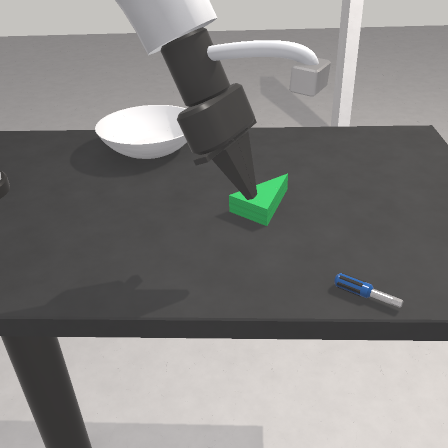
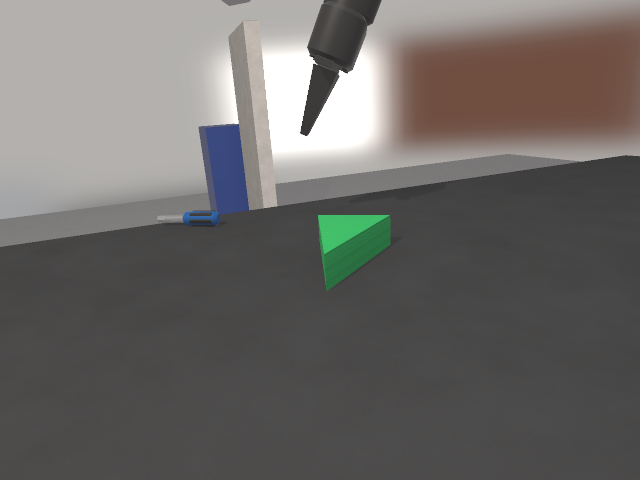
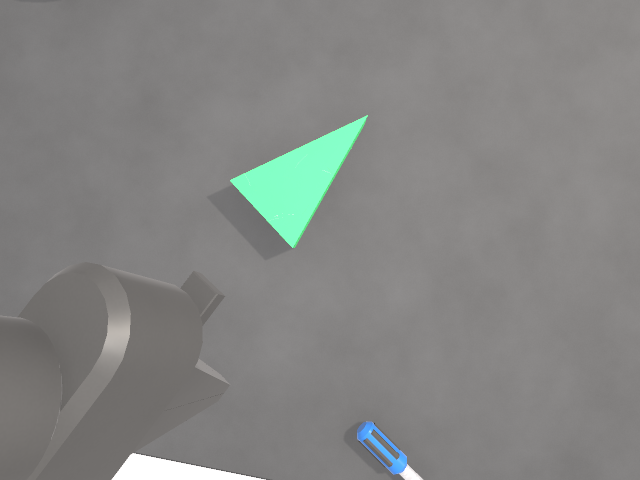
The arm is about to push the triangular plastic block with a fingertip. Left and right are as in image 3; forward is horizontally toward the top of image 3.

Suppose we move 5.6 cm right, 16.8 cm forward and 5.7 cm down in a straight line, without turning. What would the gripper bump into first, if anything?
Nothing
